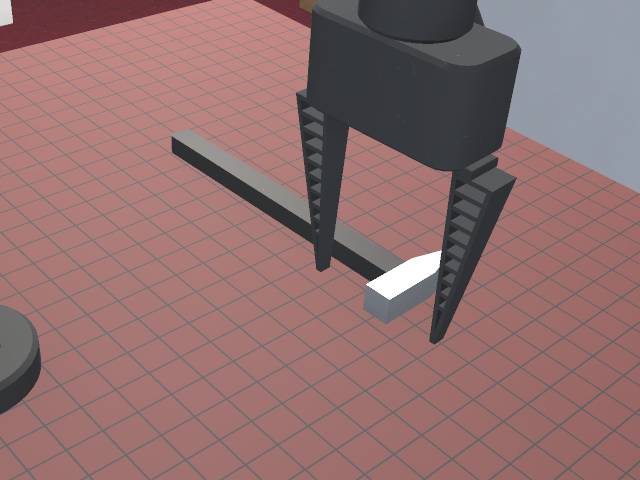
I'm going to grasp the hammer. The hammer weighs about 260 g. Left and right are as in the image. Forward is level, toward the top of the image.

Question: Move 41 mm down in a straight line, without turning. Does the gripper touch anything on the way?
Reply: Yes.
